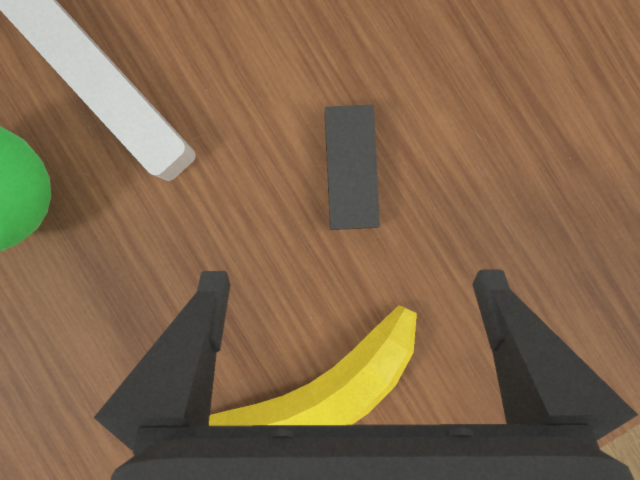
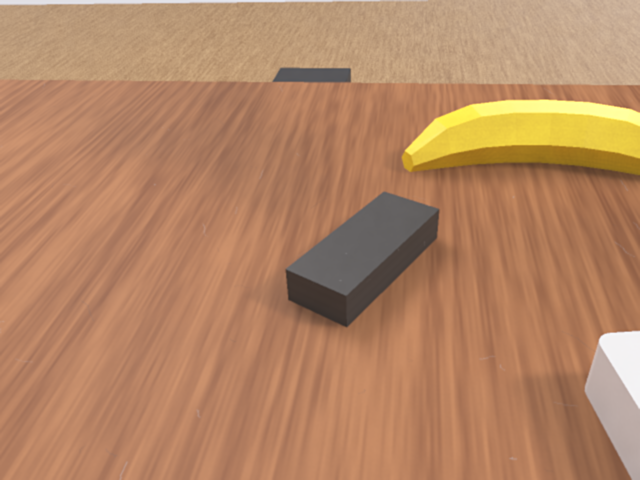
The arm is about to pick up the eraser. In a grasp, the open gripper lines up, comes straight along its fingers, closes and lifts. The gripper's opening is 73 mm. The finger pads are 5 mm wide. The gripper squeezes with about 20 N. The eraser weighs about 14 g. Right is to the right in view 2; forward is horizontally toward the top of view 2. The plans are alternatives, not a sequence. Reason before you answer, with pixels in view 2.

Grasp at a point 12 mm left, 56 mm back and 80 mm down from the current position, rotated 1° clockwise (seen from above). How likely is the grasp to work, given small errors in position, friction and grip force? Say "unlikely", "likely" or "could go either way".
Open fingertips: (351, 254) and (563, 350)
Their height above the table: 6 mm
Way in: a finger hits the eraser at (372, 221).
Answer: unlikely

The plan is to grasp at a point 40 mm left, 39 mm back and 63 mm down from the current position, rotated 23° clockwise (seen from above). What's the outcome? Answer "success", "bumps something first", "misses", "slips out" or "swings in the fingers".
Open fingertips: (299, 175) and (416, 286)
Their height above the table: 23 mm
Way in: clear.
Between the pads: nothing. They close 11 mm to the side of it.
Answer: misses

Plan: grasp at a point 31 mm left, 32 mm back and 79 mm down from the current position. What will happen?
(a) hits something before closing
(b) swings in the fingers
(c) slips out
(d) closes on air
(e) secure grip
Open fingertips: (297, 213) and (477, 287)
Their height above the table: 8 mm
Way in: clear.
The fingers overlap it by 10 mm from their tips.
Width at the pads: 23 mm
Once gripped, the pads press on it head-on.
Weight: about 14 g
Center of mass: (367, 252)
The pads can hold that.
Answer: e

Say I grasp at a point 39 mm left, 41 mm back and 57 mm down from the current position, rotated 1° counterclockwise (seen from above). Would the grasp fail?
Open fingertips: (265, 176) and (463, 246)
Their height above the table: 30 mm
Way in: clear.
Between the pads: nothing. They close 20 mm to the side of it.
Answer: Yes.

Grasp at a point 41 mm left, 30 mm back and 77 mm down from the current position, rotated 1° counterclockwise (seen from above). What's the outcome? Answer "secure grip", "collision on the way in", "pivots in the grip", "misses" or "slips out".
Open fingertips: (269, 210) and (445, 281)
Their height above the table: 9 mm
Way in: clear.
The fingers overlap it by 8 mm from their tips.
Width at the pads: 23 mm
Once gripped, the pads press on it head-on.
Weight: about 14 g
Center of mass: (367, 252)
The pads can hold that.
Answer: secure grip
